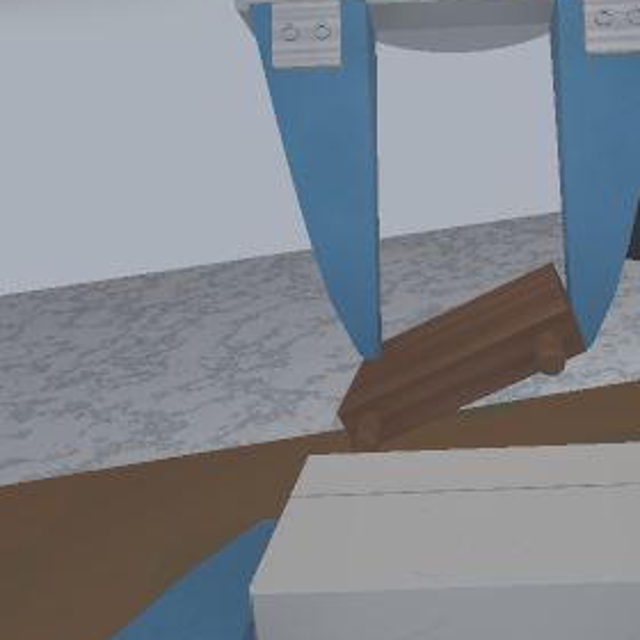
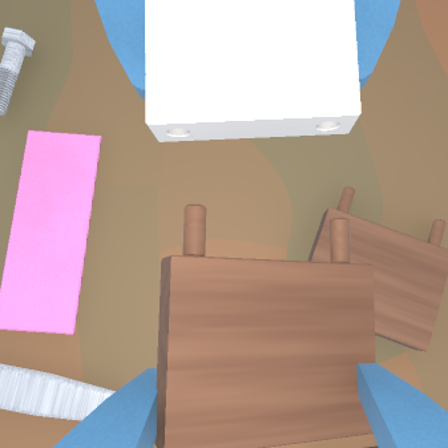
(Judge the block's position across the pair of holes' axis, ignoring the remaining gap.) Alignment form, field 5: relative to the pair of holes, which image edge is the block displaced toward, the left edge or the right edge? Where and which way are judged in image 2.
Right edge
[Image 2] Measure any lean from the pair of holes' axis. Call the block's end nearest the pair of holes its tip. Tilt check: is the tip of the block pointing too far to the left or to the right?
right
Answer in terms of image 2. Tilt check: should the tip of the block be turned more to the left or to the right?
left
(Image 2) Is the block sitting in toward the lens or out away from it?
in
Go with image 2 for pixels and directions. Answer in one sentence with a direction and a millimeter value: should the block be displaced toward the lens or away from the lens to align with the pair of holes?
It should be displaced 4.2 mm away from the lens.
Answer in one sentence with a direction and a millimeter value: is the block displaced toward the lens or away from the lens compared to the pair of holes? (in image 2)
It is displaced 4.2 mm toward the lens.
